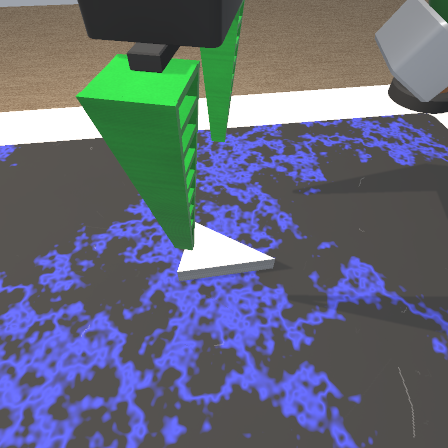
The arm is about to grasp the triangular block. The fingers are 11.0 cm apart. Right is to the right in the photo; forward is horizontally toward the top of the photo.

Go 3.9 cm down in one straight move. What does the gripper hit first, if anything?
Nothing
